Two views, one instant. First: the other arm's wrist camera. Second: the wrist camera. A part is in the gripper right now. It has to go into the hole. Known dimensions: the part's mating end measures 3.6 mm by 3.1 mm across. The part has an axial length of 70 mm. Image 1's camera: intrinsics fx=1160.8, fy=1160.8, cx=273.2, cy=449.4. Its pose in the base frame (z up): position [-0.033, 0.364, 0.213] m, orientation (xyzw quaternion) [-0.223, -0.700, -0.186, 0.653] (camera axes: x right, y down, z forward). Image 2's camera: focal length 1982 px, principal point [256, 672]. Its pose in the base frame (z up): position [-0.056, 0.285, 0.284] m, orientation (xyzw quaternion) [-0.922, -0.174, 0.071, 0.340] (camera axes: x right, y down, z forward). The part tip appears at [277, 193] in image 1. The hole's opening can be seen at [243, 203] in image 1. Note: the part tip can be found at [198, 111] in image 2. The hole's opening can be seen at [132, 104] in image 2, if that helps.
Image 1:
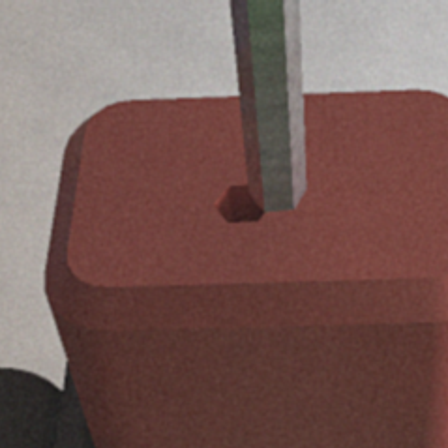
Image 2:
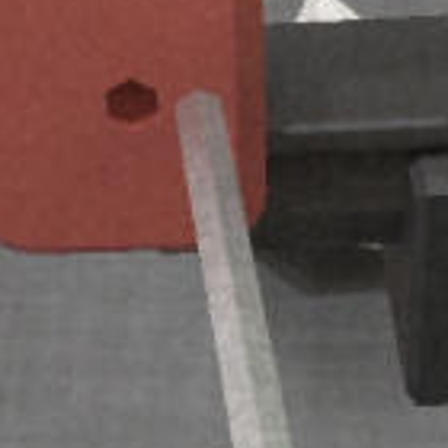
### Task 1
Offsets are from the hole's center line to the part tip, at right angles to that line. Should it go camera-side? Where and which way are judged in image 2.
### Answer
No.
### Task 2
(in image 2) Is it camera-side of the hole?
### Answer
Yes.
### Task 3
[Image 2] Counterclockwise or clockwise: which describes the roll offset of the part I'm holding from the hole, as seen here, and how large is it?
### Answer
Counterclockwise, 5°.
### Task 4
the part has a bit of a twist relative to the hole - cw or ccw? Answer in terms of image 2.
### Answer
ccw
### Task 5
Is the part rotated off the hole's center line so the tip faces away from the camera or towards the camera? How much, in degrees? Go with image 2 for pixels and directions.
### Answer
Away, 1 degree
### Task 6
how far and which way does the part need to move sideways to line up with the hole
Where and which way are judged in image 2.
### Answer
4.5 mm left
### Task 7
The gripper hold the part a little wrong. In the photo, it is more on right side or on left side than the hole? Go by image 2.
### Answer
Right side
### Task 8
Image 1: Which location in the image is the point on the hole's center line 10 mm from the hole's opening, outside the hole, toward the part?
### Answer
[231, 85]
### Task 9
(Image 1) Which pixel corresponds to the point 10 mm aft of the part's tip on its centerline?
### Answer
[269, 73]
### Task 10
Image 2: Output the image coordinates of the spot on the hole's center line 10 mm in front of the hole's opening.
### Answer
[129, 186]
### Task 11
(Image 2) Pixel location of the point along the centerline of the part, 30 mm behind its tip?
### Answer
[251, 393]
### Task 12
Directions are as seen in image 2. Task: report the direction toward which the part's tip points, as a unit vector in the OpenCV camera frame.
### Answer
[-0.12, -0.73, 0.68]
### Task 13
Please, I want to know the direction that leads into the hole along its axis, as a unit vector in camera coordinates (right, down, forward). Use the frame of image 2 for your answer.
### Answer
[-0.02, -0.74, 0.67]
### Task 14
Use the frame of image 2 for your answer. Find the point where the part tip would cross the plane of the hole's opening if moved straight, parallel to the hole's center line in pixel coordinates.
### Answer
[198, 68]
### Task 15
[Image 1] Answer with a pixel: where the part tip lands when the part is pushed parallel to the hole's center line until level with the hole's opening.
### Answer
[281, 253]
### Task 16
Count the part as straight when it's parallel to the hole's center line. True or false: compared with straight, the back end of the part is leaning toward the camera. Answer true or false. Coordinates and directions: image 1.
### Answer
true
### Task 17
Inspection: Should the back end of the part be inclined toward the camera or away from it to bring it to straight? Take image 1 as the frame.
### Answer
The back end should be inclined 6° away from the camera.
